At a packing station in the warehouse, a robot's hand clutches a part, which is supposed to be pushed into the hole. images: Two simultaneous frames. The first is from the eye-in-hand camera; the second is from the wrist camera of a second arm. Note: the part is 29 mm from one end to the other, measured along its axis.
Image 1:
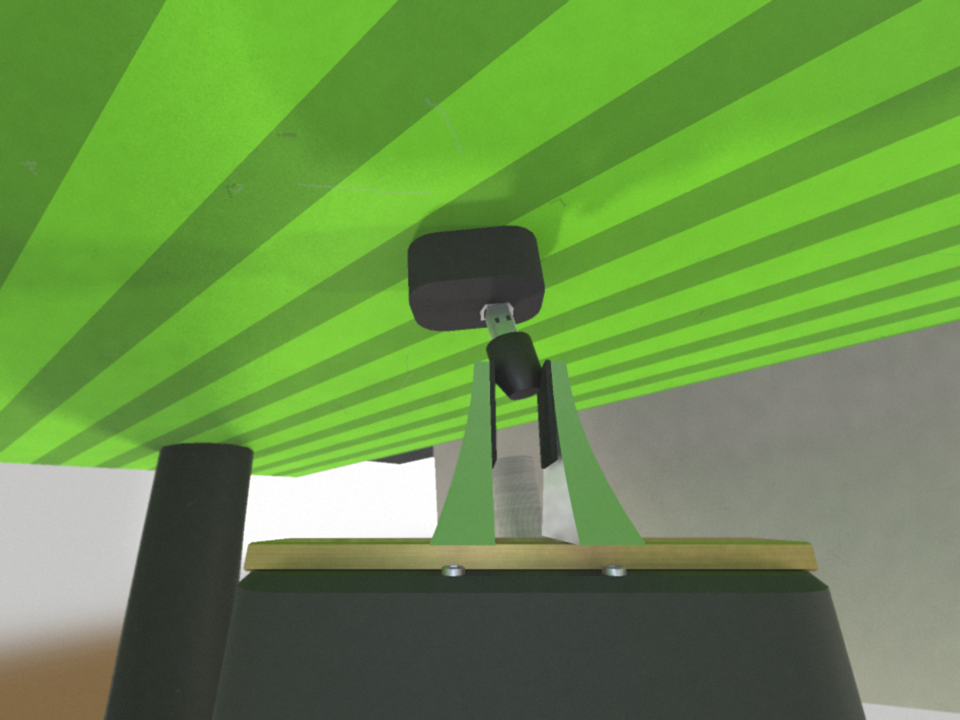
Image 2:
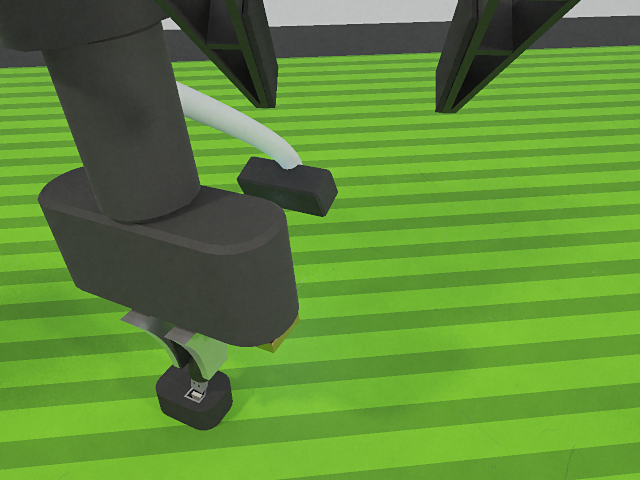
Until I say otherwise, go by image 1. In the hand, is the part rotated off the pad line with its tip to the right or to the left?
left

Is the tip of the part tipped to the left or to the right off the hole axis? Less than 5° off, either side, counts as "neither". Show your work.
Tip at (497, 310)
20 mm back along its center line: (515, 365)
If it were straight, that would be at (504, 368)
The difference has a component of 10.9 px to the right
At about 3.38 px/mm, that's 10.9 / 3.38 = 3.2 mm
Its rear end leans asin(3.2 / 20) = 9° that way, so its tip points to the left
Answer: left

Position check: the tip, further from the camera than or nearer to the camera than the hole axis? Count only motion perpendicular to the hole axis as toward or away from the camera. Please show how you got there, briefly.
Image 1: tip at (497, 310), hole at (496, 311)
Image 2: tip at (200, 386), hole at (196, 393)
Let g be the gap along the axis, d the offset away from image 1's camera, and s the offset to the right in image 1
s ≈ 0.2 mm
In image 1 it looks -0.3 mm out along the axis: 0.87 g + 0.49 d = -0.3
In image 2 it looks 3.5 mm out along the axis: 0.65 g - 0.57 d - 0.5 s = 3.5
Solving: g = 2.0 mm, d = -4.1 mm
Answer: nearer

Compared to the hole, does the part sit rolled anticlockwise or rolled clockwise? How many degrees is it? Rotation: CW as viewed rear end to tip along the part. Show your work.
Across its tip, its midline runs from (485, 312) to (509, 307)
Matched to the hole, that would run from (485, 313) to (509, 307)
So it's rolled about 2° clockwise
Answer: clockwise, 2°
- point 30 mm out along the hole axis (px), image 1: (507, 398)
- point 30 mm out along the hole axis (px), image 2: (189, 358)
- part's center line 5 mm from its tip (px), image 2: (200, 381)
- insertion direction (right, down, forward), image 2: [0.00, 0.81, 0.58]
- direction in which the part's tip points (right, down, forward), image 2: [-0.16, 0.78, 0.60]
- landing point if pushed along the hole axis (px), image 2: (200, 388)
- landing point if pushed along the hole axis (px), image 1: (496, 305)

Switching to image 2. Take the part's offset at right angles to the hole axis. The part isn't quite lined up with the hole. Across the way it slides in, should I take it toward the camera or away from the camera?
toward
